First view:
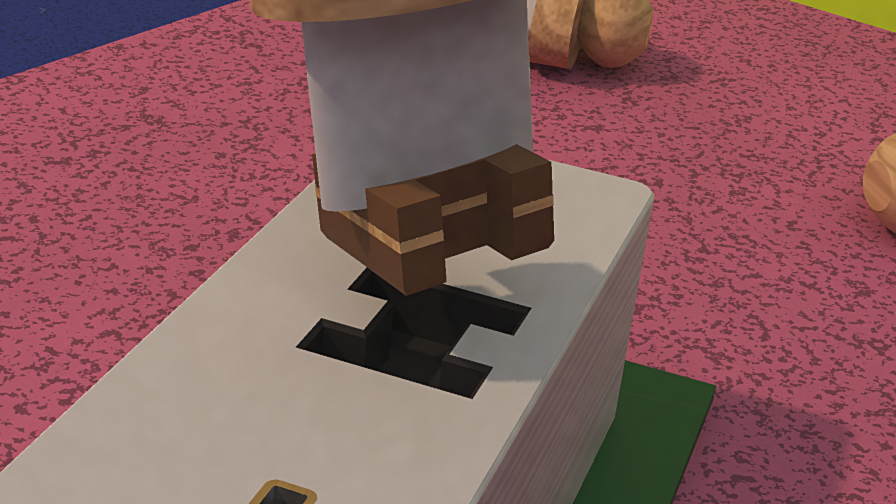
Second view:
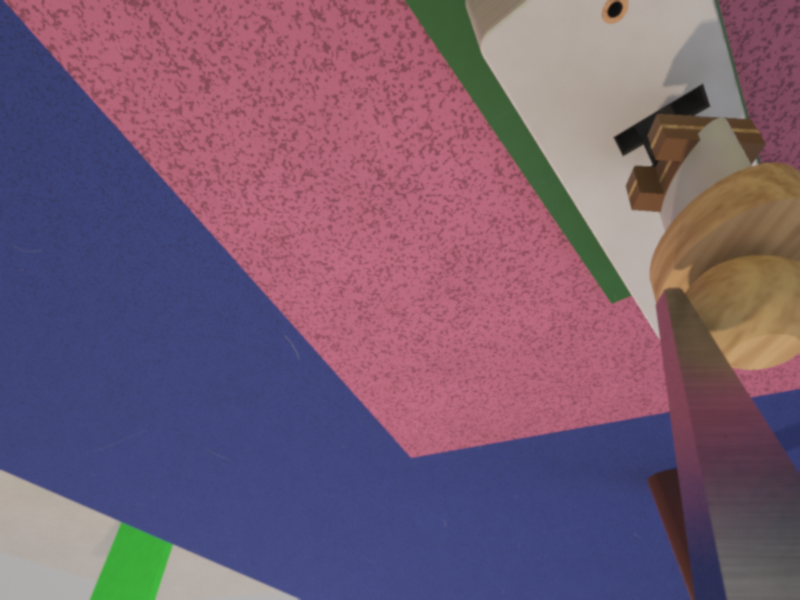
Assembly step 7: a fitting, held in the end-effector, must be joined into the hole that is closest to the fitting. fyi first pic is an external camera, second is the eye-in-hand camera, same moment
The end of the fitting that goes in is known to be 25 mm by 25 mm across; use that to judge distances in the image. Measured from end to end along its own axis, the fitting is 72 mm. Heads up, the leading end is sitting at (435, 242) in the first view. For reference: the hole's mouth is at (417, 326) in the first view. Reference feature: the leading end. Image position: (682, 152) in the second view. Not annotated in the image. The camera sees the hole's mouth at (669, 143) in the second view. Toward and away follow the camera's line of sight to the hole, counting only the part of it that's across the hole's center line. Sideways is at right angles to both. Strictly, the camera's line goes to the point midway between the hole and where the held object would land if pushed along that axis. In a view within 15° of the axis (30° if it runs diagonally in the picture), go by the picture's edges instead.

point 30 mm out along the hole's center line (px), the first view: (435, 144)
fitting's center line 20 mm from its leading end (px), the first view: (426, 114)
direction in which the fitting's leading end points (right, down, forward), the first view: [0.06, 0.90, 0.43]
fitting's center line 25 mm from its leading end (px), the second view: (703, 205)
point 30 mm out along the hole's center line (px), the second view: (711, 194)
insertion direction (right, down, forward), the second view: [0.01, -0.72, 0.70]
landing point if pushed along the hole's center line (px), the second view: (666, 133)
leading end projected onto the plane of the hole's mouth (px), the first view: (428, 314)

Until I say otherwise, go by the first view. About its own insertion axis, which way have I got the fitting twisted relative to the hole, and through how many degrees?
Clockwise, through 38 degrees.

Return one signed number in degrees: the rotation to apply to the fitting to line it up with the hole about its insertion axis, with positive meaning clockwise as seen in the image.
-38

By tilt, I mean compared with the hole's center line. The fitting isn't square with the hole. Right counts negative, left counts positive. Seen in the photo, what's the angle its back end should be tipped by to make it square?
-9°

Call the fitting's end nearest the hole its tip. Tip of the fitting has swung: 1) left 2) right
2

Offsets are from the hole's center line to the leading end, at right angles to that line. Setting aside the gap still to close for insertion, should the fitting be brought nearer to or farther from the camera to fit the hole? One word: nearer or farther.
nearer

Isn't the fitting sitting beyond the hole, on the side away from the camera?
Yes

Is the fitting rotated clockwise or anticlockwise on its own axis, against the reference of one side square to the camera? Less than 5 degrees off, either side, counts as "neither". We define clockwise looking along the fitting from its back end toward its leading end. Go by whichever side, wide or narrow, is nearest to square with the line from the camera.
anticlockwise

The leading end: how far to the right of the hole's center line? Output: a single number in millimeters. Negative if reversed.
1.4

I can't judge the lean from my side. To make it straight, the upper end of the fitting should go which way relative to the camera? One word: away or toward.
toward

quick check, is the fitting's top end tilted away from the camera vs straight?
yes

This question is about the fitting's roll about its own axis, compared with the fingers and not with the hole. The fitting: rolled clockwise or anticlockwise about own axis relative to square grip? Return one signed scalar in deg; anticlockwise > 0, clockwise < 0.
0
